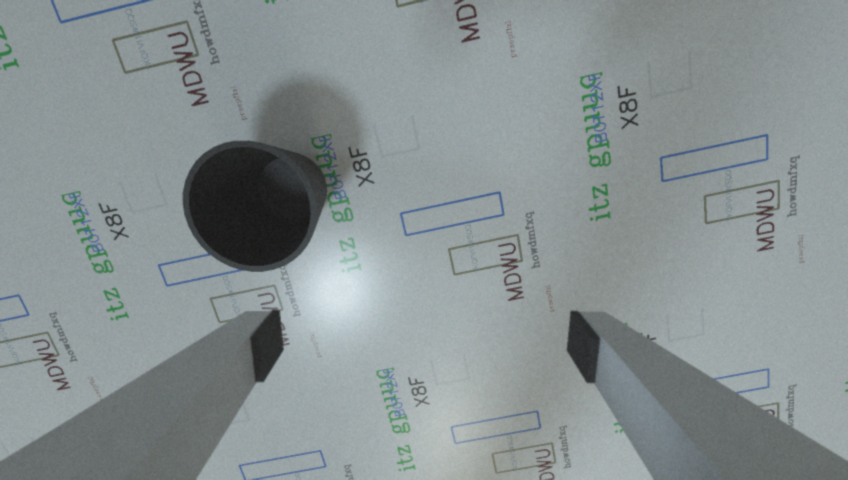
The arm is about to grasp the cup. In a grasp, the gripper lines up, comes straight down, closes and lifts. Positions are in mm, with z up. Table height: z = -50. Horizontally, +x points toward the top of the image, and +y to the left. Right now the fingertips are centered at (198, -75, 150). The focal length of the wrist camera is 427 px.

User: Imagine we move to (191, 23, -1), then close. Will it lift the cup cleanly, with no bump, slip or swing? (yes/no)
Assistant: yes
